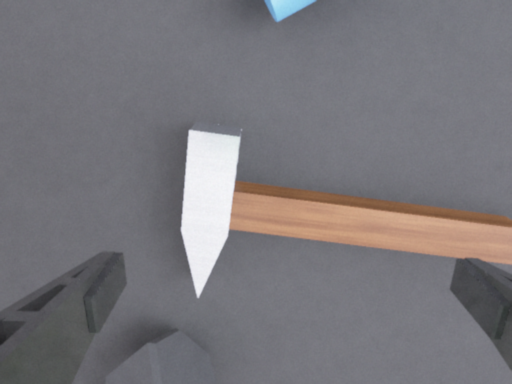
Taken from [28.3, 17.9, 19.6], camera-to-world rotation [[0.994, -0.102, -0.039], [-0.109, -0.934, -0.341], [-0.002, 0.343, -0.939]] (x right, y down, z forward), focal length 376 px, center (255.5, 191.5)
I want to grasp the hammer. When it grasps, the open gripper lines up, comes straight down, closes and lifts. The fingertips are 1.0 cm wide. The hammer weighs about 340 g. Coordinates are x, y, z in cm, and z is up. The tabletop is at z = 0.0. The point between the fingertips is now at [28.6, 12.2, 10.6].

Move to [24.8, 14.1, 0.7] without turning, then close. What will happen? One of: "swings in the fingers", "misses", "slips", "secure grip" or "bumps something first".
secure grip

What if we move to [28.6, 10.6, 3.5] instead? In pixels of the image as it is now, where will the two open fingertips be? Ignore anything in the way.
[183, 217] and [375, 220]
